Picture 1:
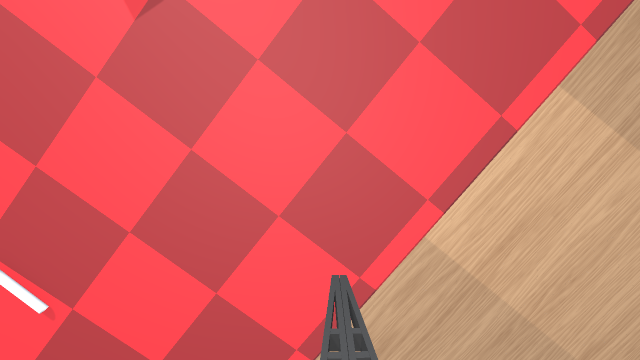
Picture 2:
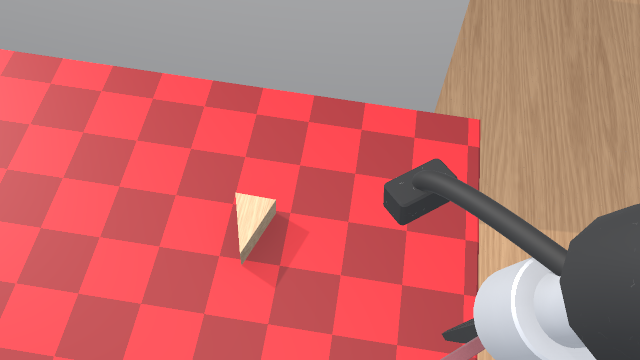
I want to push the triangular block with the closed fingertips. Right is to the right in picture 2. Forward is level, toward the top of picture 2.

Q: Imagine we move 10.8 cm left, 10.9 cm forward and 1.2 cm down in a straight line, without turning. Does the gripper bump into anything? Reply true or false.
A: false
